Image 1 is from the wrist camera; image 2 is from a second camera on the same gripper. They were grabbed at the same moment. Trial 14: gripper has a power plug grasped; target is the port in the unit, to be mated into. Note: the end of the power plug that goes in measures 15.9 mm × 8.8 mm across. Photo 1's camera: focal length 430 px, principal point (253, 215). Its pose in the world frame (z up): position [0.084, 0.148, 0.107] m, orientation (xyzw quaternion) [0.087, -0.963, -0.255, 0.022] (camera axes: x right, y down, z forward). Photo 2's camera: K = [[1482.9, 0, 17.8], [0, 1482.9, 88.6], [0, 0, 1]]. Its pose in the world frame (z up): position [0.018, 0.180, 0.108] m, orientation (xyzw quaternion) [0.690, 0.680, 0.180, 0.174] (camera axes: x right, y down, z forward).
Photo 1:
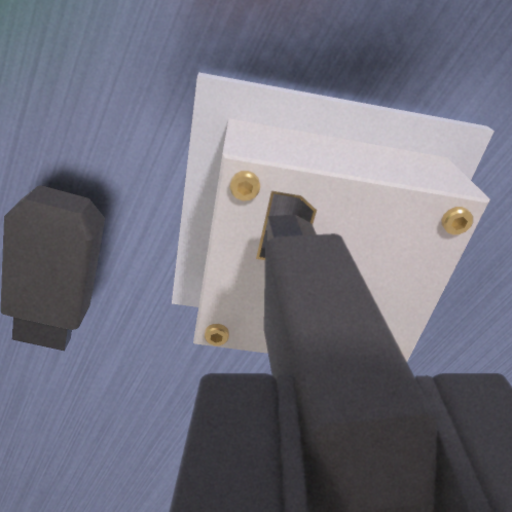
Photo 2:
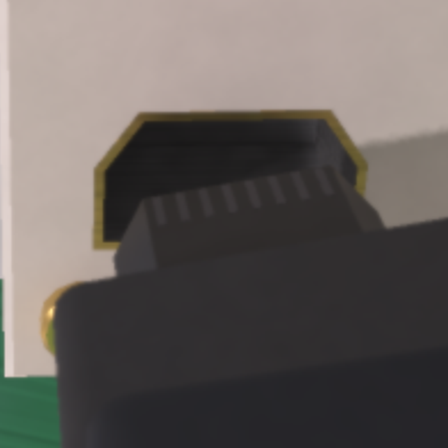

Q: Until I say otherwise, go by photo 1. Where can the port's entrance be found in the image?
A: (286, 229)
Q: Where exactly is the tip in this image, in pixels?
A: (288, 247)
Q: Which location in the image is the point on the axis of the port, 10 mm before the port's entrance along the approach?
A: (290, 256)
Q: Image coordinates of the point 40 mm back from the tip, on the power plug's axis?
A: (347, 434)
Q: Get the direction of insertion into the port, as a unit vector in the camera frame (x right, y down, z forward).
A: [0.00, -0.49, 0.87]
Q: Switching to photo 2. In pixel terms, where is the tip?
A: (245, 245)
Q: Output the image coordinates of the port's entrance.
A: (230, 181)
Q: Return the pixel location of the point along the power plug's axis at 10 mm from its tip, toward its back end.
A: (274, 333)
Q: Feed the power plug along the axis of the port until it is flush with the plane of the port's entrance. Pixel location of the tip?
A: (229, 182)
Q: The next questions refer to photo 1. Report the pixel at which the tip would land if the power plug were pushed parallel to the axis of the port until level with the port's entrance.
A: (286, 229)
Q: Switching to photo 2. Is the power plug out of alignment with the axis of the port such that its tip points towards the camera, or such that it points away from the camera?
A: Away
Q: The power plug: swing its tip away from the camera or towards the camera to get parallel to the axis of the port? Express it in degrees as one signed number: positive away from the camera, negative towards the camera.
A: -6
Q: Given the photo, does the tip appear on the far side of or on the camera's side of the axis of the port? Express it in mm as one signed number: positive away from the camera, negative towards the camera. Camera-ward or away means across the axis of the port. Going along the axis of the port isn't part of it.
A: 0
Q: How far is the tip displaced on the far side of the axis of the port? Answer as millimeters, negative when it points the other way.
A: 0
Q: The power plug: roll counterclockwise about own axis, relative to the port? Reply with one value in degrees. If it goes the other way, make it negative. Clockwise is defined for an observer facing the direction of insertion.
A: 10
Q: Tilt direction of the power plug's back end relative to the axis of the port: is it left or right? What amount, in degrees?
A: Right, 2°
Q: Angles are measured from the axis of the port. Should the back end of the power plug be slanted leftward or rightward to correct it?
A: It should be slanted leftward.
